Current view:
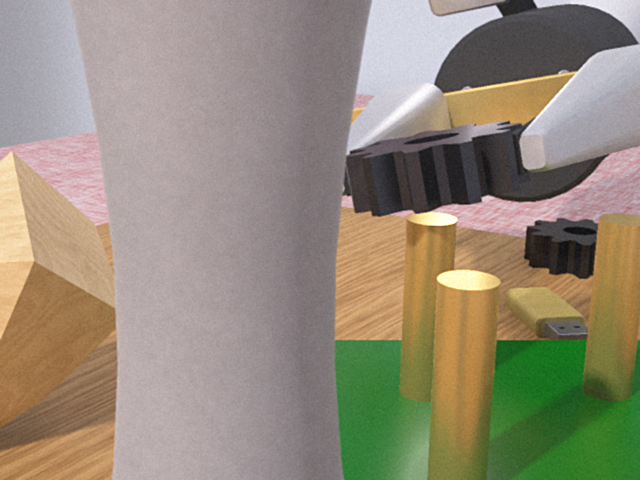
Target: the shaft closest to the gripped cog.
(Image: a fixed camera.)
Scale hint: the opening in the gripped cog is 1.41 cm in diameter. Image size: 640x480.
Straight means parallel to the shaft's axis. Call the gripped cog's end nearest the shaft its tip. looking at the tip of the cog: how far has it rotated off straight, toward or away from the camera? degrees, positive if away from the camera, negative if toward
-3°
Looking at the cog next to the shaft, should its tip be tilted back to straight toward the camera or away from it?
Its tip should be tilted back away from the camera.
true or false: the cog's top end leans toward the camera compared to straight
false
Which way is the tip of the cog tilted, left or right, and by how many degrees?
Right, 12 degrees
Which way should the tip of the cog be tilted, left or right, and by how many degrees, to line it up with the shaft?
Left, 12 degrees
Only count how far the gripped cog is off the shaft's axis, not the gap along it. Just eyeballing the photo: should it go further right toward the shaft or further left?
It should go further left.
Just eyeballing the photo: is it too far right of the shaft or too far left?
It's too far right.
